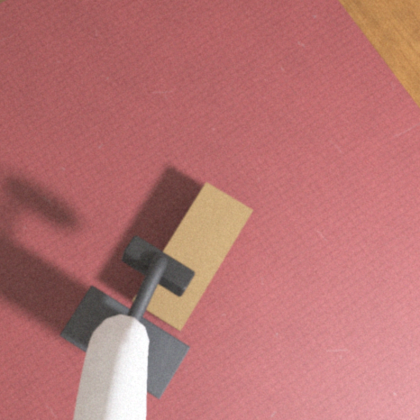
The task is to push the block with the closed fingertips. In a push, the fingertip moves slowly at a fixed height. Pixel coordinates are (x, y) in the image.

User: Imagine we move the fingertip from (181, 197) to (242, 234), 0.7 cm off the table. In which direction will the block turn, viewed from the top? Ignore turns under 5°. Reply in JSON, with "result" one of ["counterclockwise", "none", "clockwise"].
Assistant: {"result": "clockwise"}

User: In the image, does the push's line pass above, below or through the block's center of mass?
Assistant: Above it

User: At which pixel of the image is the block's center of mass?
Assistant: (192, 257)

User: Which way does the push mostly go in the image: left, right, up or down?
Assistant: right
